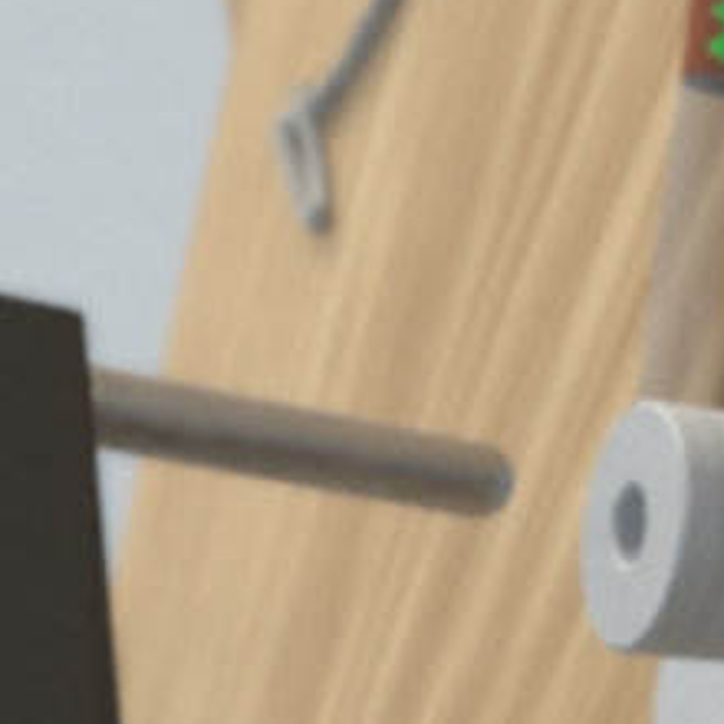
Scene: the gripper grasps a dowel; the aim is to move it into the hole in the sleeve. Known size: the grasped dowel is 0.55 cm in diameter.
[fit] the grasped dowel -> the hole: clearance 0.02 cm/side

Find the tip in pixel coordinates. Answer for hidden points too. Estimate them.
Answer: (511, 487)
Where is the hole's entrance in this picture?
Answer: (628, 525)
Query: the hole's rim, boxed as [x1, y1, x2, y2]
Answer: [612, 486, 644, 564]
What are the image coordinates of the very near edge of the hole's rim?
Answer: (643, 528)
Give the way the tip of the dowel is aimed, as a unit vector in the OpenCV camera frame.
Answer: [0.91, 0.19, 0.37]
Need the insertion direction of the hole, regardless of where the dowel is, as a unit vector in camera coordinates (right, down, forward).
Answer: [0.93, 0.13, 0.35]
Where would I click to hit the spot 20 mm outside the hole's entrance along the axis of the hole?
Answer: (367, 493)
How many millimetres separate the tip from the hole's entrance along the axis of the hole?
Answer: 9.1 mm
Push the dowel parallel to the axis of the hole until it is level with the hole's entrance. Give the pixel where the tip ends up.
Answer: (626, 502)
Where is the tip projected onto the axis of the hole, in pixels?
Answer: (512, 511)
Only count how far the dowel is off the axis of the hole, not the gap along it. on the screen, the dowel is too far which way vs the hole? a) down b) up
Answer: b
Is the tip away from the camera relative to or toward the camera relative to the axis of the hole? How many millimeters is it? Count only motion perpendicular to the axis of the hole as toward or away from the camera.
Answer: 0.9 mm away
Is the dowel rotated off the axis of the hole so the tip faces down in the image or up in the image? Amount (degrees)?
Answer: 3° down
